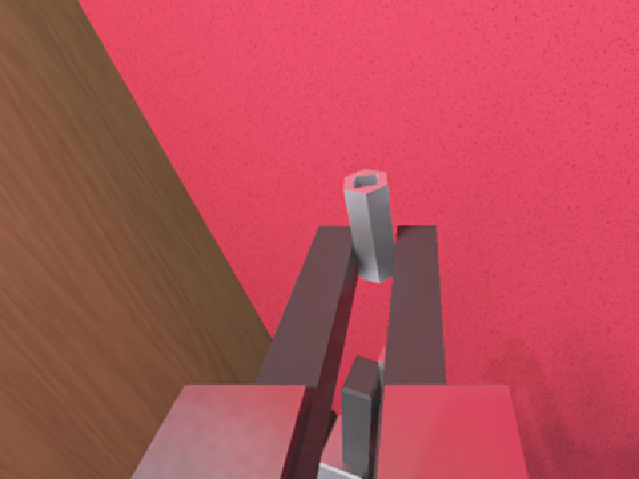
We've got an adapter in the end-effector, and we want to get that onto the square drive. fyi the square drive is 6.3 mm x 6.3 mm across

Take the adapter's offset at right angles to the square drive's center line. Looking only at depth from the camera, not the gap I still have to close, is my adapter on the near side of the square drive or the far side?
It's on the near side.
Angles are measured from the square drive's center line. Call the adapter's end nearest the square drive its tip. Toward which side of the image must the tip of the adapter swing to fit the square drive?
Left
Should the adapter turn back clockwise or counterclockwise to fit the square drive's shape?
clockwise
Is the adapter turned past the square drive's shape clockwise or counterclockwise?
counterclockwise
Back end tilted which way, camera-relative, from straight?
Away from the camera.
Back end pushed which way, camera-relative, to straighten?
Toward the camera.
